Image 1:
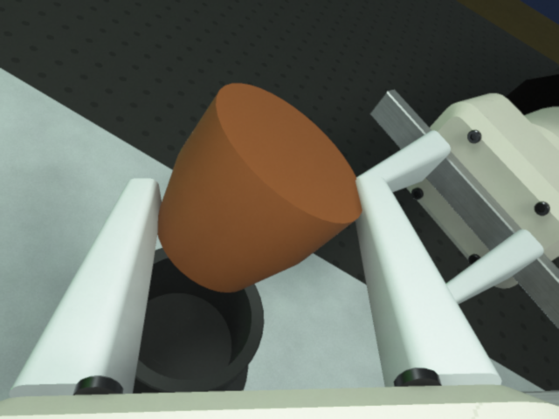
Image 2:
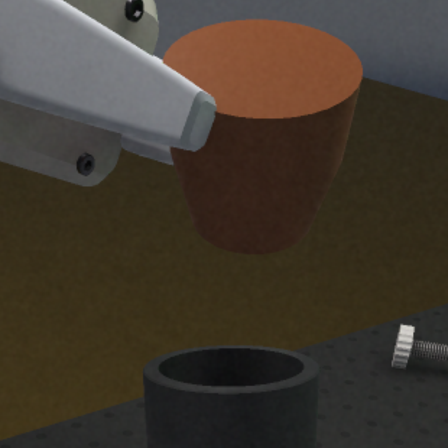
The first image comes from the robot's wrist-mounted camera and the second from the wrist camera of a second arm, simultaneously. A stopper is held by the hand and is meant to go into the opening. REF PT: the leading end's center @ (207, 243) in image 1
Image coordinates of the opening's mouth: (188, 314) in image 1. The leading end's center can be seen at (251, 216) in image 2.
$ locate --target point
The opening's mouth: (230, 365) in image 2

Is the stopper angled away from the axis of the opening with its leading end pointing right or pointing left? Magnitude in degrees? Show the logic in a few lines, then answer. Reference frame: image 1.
Leading end at (207, 243)
20 mm back along its center line: (264, 181)
If it were straight, that would be at (223, 195)
The difference has a component of 34.9 px right
At about 5.39 px/mm, that's 34.9 / 5.39 = 6.5 mm
Its rear end leans asin(6.5 / 20) = 19° that way, so its leading end points left
Final answer: left, 19°
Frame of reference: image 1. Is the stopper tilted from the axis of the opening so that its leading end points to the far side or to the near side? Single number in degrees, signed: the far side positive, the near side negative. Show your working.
Leading end at (207, 243)
20 mm back along its center line: (264, 181)
If it were straight, that would be at (223, 195)
The difference has a component of 34.3 px to the far side
At about 4.49 px/mm, that's 34.3 / 4.49 = 7.6 mm
Its rear end leans asin(7.6 / 20) = 22° that way, so its leading end points to the near side
Final answer: -22
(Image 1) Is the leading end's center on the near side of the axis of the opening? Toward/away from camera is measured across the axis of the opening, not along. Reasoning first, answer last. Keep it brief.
Image 1: leading end at (207, 243), opening at (188, 314)
Image 2: leading end at (251, 216), opening at (230, 365)
Let g be the gap along the axis, d the offset away from image 1's camera, and s the offset to the right in image 1
s ≈ -1.2 mm
In image 1 it looks 15.0 mm out along the axis: 0.33 g + 0.94 d + 0.01 s = 15.0
In image 2 it looks 29.8 mm out along the axis: 0.97 g - 0.18 d - 0.18 s = 29.8
Solving: g = 31.4 mm, d = 4.9 mm
Final answer: no
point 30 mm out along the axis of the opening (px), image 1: (205, 268)
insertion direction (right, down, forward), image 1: [-0.25, 0.48, 0.84]
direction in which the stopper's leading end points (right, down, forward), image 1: [-0.61, 0.62, 0.49]
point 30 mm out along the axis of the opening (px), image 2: (230, 223)
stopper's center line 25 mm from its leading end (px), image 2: (260, 90)
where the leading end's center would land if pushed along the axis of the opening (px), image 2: (250, 368)
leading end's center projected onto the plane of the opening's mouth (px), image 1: (190, 295)
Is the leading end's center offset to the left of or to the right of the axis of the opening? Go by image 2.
right
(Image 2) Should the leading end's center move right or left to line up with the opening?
left
